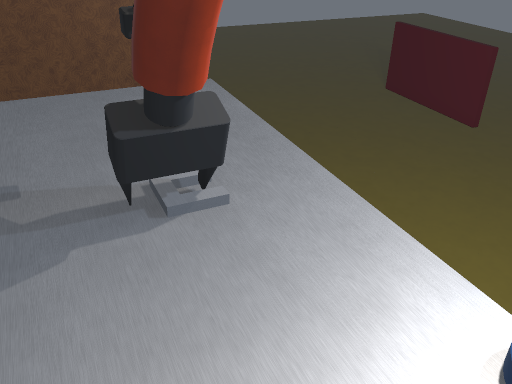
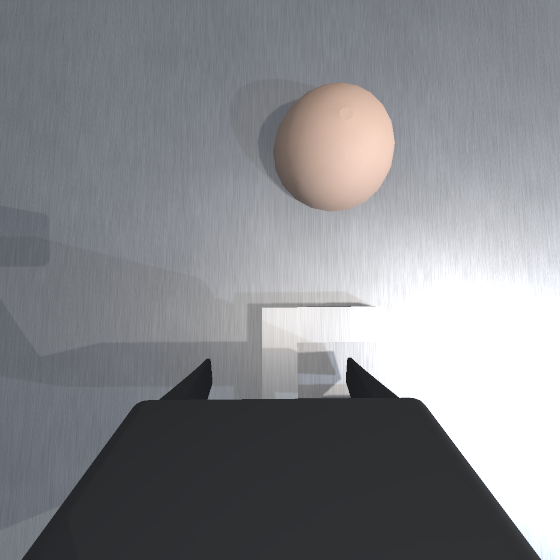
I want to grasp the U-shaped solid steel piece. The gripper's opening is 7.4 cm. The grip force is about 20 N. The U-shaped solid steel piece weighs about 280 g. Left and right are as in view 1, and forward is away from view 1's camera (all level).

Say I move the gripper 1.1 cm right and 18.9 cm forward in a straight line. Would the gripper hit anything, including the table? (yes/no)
yes
